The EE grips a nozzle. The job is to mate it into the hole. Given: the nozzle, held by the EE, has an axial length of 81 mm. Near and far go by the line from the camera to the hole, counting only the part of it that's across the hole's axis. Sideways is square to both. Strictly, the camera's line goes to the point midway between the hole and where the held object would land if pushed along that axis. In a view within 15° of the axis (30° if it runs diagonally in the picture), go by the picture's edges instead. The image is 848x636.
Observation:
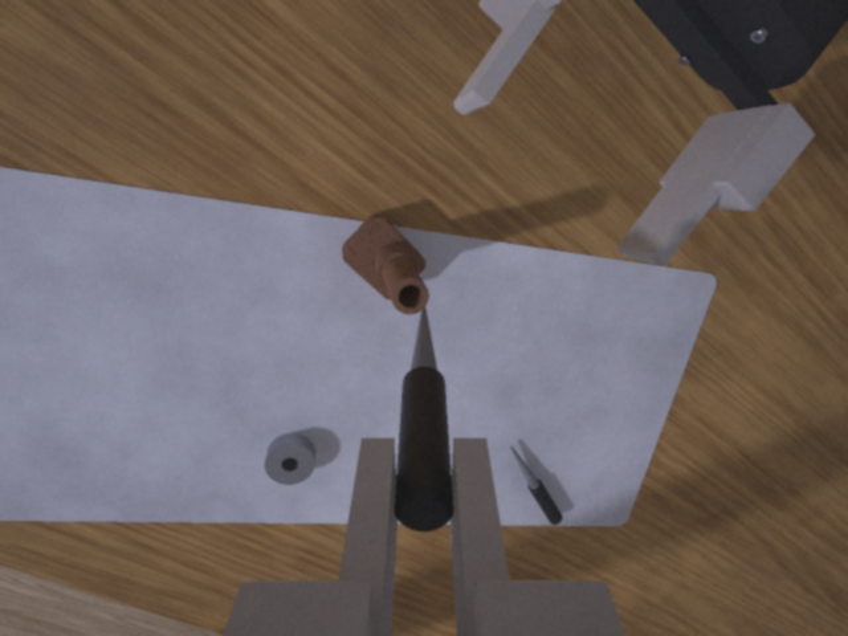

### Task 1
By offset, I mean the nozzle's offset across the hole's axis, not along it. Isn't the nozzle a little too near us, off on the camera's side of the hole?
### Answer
Yes
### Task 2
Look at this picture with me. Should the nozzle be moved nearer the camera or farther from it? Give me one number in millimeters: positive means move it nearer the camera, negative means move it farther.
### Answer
-7.2 mm
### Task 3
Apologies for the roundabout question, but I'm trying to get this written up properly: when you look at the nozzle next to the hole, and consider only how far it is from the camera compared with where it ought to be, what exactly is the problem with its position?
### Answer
It's too close to the camera
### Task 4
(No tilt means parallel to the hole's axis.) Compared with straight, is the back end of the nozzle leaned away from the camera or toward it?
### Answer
Away from the camera
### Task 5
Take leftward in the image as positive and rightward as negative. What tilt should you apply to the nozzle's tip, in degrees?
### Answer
13.0°
